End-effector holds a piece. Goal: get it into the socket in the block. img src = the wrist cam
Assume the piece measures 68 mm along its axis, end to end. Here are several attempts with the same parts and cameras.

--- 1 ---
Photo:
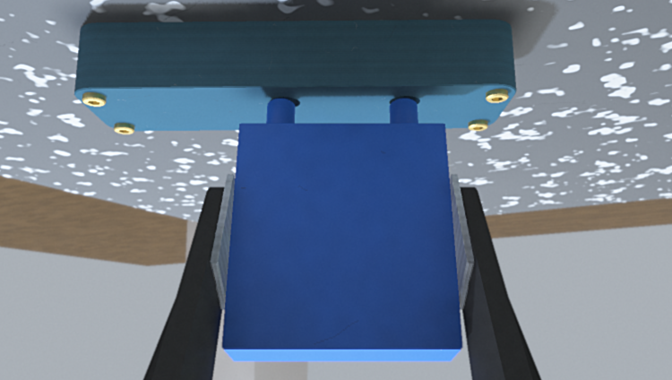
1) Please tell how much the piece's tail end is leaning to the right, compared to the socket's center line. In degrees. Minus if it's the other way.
0
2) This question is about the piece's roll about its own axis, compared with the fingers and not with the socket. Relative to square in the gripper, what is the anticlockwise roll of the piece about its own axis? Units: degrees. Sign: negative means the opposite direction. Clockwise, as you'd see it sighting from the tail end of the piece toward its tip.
0
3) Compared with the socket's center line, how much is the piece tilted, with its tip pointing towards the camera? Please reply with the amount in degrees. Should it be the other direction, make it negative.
-12
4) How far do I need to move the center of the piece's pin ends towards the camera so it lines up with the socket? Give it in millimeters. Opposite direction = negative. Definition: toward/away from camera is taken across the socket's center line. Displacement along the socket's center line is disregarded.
-3
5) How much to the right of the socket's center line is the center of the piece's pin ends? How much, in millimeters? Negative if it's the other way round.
-1
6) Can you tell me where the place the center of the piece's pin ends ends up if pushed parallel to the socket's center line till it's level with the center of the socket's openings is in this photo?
[342, 98]
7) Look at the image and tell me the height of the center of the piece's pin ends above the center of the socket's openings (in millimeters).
2

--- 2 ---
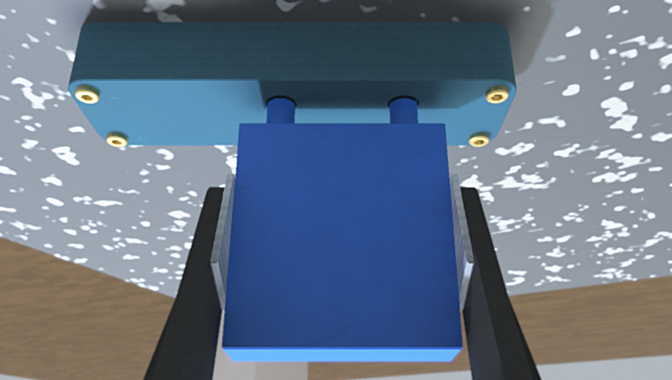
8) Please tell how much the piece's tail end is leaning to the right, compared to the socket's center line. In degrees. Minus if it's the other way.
0
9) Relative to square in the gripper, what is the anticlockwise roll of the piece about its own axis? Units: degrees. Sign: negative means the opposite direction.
0
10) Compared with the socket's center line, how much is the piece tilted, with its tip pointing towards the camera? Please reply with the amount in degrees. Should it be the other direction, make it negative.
0
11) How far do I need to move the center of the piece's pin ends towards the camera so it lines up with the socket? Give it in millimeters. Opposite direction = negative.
0
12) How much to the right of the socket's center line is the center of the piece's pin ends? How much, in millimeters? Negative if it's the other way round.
0
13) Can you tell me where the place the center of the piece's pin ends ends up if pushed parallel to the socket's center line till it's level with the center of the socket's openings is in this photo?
[342, 104]
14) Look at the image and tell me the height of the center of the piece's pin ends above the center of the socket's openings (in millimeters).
0

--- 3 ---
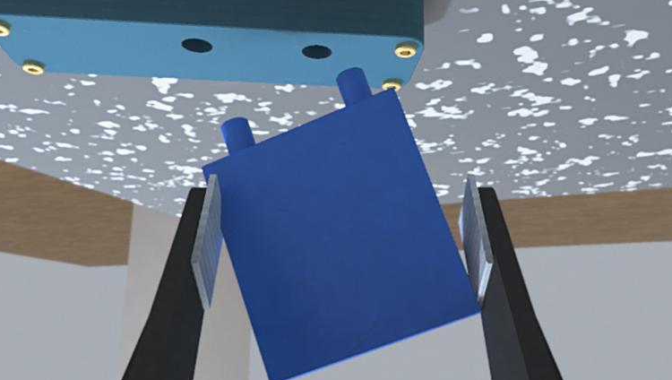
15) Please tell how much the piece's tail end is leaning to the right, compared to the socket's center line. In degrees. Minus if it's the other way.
20
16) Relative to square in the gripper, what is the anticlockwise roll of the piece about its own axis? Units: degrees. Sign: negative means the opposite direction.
13
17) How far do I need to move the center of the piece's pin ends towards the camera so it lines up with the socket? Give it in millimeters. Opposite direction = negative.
-8
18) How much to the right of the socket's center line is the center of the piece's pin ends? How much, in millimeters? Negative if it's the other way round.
10
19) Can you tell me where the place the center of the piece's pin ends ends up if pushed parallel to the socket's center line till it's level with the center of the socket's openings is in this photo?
[292, 38]
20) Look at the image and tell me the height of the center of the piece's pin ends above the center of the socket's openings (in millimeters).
17

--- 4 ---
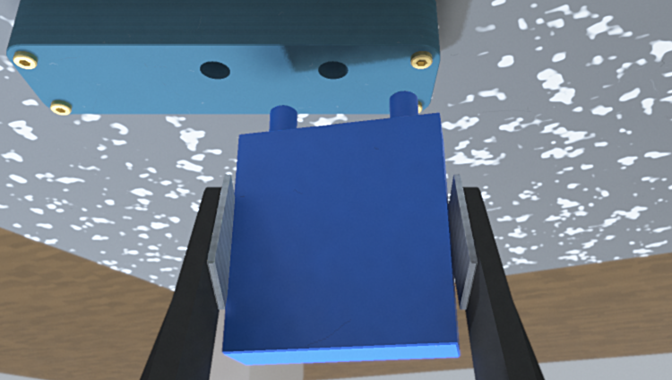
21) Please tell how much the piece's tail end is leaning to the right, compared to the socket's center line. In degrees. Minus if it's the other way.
0
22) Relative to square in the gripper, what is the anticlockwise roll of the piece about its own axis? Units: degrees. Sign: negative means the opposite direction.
12
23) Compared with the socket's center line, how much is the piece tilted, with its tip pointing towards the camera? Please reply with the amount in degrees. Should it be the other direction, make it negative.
0
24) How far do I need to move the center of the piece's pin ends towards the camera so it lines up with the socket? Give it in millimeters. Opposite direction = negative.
-2
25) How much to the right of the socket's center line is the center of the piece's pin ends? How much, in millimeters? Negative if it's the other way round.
19
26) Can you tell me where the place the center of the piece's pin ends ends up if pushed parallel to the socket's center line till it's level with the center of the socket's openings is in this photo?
[342, 68]
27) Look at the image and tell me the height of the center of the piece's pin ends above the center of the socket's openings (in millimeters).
12

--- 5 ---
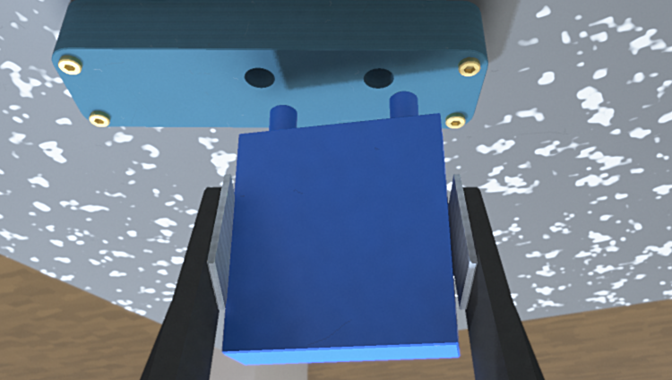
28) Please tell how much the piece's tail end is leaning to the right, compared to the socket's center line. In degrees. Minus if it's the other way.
1
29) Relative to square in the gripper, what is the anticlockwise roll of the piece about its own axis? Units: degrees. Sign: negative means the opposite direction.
11
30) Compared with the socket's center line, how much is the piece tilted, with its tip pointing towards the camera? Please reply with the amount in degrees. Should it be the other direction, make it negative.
6
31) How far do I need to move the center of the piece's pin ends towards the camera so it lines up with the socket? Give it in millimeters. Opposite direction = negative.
0
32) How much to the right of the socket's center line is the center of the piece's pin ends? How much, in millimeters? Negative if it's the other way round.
7
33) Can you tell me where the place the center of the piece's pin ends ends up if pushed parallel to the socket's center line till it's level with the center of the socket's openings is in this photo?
[342, 79]
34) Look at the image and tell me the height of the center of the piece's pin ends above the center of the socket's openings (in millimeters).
9
